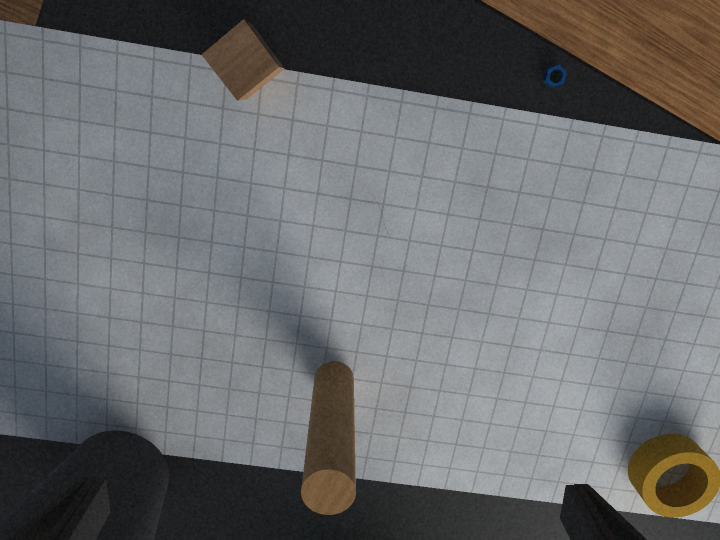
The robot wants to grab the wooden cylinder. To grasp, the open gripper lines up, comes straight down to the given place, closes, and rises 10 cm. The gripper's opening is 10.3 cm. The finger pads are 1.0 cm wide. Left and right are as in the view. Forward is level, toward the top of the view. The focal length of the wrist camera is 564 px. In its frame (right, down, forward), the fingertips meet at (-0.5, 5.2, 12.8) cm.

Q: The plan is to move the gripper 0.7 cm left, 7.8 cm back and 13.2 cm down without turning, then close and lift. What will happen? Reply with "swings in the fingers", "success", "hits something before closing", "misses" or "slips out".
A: success

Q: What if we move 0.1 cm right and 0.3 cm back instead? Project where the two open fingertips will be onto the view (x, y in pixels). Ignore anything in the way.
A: (114, 505) and (563, 511)

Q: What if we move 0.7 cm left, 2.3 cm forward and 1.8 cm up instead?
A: (11, 458) and (570, 466)

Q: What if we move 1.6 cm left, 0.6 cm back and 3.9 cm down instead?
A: (112, 420) and (460, 426)

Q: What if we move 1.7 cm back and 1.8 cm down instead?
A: (145, 503) and (531, 508)
